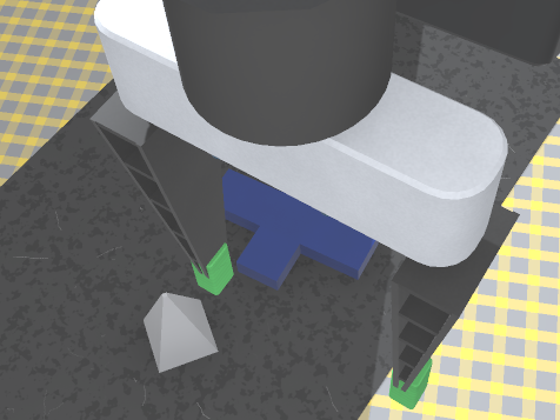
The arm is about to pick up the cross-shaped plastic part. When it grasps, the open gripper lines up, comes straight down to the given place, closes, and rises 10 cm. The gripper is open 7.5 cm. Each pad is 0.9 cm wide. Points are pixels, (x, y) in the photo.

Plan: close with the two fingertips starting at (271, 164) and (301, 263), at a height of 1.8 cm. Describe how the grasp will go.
The fingers miss it, and close on air.
